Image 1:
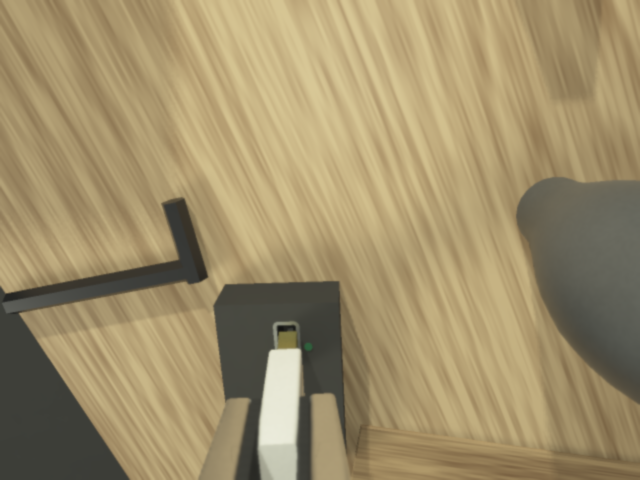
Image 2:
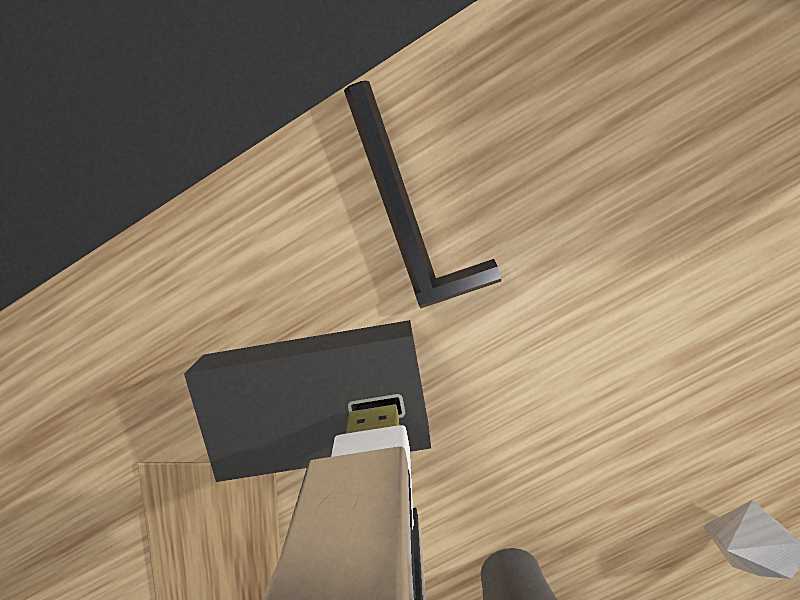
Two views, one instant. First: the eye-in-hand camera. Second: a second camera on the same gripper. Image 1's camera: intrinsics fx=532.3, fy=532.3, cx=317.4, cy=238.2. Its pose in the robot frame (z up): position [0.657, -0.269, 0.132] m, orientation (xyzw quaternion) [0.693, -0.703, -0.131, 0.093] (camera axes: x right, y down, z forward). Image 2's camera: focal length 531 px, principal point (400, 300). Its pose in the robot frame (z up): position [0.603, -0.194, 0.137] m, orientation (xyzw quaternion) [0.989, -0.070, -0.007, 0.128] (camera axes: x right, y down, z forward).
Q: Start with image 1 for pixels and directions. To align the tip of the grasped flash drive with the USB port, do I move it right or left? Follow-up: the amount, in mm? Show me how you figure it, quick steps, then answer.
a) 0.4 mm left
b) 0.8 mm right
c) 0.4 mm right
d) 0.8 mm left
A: Tip at (289, 352), USB port at (287, 346)
Gap along the axis ≈ 1.8 mm
Pushed straight in, it lands at (290, 349)
Its miss has a component of 3.1 px right
Scale that way ≈ 3.95 px/mm
Offset = 3.1 / 3.95 = 0.8 mm
Answer: d
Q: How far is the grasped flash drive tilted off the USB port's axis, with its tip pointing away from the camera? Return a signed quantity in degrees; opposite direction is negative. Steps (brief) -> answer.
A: If it were straight, the grasped flash drive would be seen about 31° from end-on
It's seen about 30° from end-on
Its tail end leans 31 - 30 = 1° closer to the camera, so its tip points farther from the camera
Answer: 1
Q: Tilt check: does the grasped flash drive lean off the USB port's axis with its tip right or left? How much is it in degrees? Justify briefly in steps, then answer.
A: Tip at (289, 352)
30 mm back along its center line: (283, 431)
If it were straight, that would be at (274, 431)
The difference has a component of 9.3 px right
At about 5.08 px/mm, that's 9.3 / 5.08 = 1.8 mm
Its tail end leans asin(1.8 / 30) = 3° that way, so its tip points left
Answer: 3° left
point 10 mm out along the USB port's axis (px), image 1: (283, 368)
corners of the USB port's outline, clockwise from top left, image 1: (276, 325), (295, 324), (299, 368), (280, 368)
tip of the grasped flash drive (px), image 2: (374, 415)
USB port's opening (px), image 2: (376, 409)
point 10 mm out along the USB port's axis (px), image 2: (374, 428)
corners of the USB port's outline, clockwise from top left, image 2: (350, 404), (399, 396), (402, 414), (354, 421)
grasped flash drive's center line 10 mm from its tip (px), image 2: (372, 437)
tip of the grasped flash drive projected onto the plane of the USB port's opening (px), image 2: (374, 412)
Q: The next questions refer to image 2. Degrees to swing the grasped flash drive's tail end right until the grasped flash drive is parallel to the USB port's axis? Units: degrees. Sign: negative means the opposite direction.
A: -1
